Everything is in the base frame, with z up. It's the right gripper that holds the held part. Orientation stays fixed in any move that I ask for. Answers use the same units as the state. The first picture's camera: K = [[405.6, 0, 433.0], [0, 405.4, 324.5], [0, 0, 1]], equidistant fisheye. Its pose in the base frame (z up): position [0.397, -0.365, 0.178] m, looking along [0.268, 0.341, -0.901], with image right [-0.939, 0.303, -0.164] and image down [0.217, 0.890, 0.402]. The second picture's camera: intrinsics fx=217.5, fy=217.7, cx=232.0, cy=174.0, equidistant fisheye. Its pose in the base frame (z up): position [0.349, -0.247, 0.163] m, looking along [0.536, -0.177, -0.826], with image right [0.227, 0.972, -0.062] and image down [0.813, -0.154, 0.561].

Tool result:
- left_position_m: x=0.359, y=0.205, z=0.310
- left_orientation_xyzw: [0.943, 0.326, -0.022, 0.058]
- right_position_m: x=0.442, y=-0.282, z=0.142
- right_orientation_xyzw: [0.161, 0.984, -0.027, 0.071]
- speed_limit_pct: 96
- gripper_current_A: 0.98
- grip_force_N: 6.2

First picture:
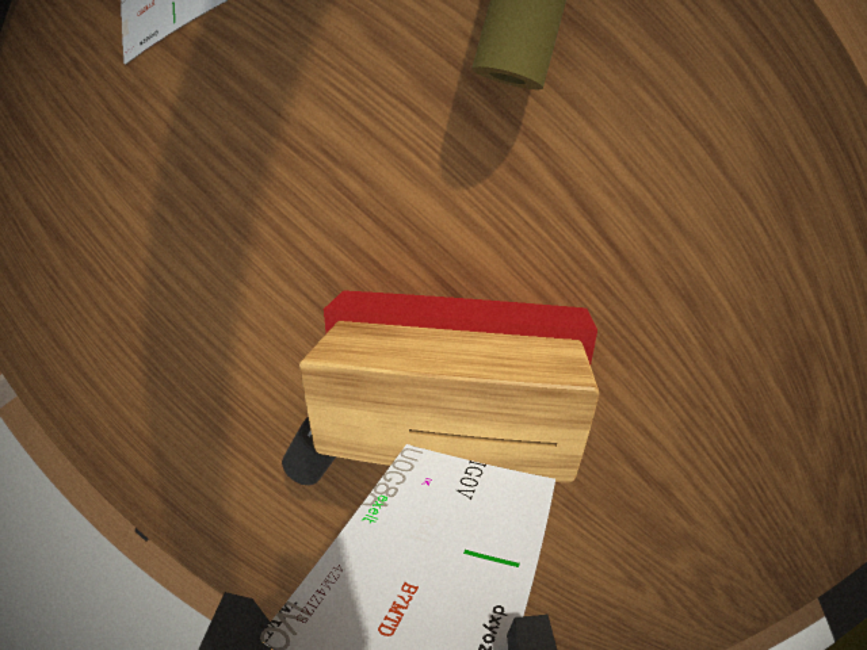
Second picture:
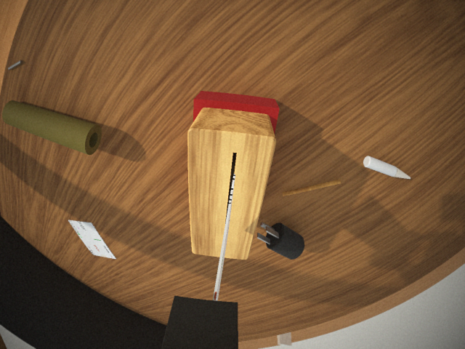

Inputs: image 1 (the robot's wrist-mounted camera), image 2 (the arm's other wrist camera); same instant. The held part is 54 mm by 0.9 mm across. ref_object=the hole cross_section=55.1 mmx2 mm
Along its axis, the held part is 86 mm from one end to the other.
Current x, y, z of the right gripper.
x=0.442, y=-0.282, z=0.142
